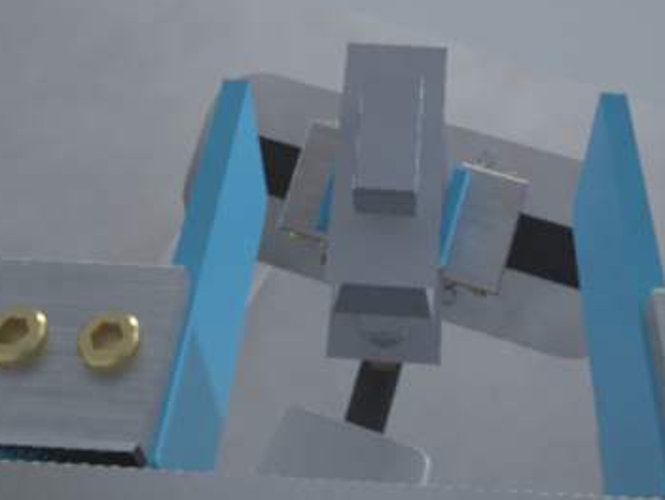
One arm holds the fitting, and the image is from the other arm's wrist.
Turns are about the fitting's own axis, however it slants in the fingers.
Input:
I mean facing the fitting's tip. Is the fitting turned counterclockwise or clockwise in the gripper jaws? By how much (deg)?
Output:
14° counterclockwise
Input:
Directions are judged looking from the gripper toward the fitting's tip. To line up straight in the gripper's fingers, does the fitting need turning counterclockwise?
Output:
yes
